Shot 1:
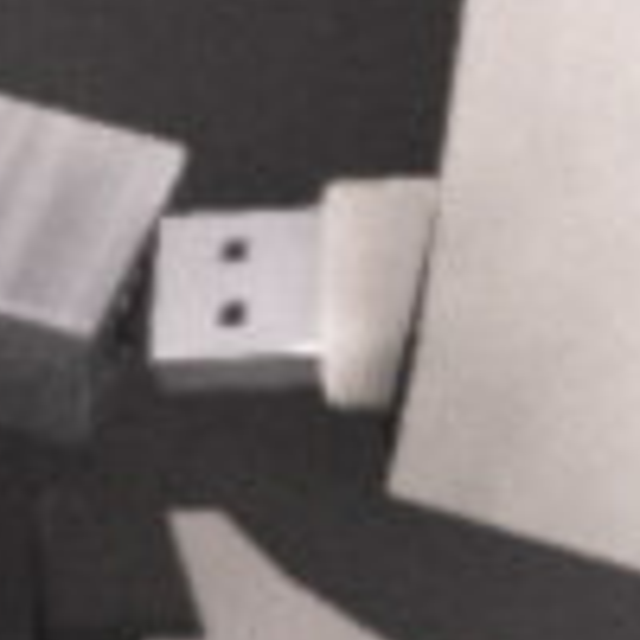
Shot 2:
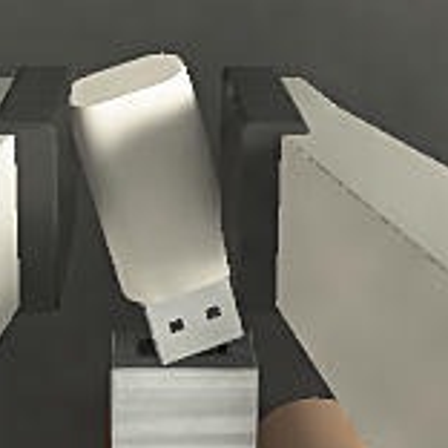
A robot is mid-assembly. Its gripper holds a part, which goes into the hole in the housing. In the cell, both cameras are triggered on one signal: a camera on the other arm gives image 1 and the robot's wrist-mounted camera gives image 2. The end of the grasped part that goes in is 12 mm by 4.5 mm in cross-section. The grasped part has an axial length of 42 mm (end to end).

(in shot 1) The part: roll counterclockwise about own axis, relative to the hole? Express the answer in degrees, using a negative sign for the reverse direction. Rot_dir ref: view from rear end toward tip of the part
12.5
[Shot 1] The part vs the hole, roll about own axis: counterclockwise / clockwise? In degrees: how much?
counterclockwise, 12.5 degrees
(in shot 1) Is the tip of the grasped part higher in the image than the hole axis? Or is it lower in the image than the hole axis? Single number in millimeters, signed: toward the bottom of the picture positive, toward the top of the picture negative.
-0.1
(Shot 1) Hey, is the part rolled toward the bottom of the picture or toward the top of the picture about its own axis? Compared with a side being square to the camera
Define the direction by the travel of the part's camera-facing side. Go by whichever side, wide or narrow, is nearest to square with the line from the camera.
up
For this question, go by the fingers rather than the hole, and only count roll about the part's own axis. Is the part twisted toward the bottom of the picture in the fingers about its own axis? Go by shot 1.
yes
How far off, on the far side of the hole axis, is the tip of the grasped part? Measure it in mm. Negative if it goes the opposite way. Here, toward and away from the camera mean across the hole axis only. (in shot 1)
-3.3
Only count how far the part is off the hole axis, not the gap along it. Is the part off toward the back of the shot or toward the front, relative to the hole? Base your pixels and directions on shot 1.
Toward the front
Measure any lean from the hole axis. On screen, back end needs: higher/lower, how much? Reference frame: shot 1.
Lower, 18.9°
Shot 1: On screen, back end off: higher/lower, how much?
Higher, 18.9°
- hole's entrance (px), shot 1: [137, 299]
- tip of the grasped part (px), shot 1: [157, 303]
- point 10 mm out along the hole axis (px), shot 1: [269, 338]
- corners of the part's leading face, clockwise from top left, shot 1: [157, 215], [166, 251], [158, 392], [148, 358]
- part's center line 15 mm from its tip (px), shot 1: [370, 293]
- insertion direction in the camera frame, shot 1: [-0.93, -0.30, 0.20]
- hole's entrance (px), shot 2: [183, 347]
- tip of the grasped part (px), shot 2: [199, 342]
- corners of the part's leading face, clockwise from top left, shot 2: [155, 347], [234, 318], [244, 336], [163, 366]
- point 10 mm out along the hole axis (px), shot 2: [183, 282]
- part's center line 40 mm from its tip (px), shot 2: [127, 92]
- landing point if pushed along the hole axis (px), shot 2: [199, 355]
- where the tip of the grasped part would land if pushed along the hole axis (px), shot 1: [130, 295]
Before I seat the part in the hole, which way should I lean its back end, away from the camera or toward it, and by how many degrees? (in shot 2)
Away from the camera, by 13.3 degrees.
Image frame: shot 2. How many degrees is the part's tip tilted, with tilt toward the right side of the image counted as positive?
13.5°
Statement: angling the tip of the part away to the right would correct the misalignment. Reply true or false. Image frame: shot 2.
false
